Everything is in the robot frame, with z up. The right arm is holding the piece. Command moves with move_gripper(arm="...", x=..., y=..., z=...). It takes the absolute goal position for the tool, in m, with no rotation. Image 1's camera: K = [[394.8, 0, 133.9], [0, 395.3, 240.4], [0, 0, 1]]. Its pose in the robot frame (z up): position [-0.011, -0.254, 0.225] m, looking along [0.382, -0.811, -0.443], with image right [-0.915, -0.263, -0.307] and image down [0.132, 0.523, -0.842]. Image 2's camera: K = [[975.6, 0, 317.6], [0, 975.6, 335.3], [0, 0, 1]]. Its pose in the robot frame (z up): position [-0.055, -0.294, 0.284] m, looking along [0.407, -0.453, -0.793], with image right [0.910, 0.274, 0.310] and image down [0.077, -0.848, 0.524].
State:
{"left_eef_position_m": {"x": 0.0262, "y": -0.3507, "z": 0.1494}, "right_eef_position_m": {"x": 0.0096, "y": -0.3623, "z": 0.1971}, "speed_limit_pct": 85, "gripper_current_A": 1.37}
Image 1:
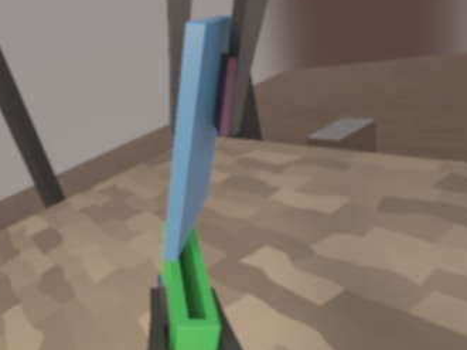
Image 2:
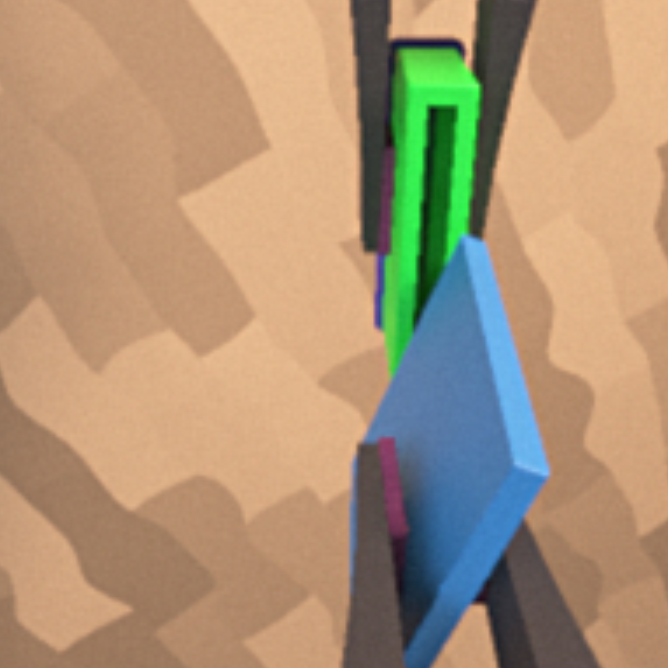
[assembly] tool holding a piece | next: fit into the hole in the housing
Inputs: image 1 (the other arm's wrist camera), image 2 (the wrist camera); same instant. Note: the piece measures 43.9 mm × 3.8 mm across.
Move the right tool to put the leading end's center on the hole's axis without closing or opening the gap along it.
move_gripper(arm="right", x=0.0072, y=-0.3454, z=0.1963)
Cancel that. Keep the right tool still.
move_gripper(arm="right", x=0.0096, y=-0.3623, z=0.1971)
